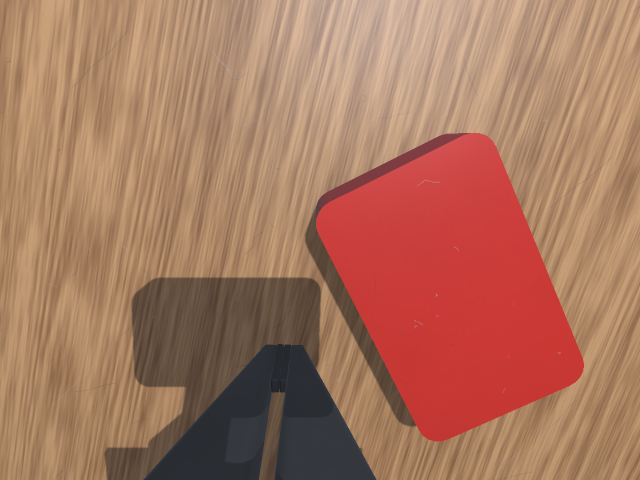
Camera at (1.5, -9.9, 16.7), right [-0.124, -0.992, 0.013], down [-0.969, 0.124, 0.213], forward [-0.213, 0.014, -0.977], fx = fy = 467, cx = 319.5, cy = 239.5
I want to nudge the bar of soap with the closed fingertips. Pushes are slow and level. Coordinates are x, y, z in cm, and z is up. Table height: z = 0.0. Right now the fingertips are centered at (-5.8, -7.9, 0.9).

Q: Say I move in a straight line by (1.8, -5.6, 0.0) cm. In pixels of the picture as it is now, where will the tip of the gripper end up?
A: (432, 285)

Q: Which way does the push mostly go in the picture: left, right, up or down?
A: right

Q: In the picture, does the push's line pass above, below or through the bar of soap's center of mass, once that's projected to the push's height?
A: Through it

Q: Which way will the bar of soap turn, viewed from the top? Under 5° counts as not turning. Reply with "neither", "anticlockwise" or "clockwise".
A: neither

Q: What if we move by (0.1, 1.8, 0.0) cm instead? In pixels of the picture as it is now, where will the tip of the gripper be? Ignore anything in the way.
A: (235, 353)

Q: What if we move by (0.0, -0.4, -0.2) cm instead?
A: (294, 345)

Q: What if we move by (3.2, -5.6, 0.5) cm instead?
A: (433, 248)
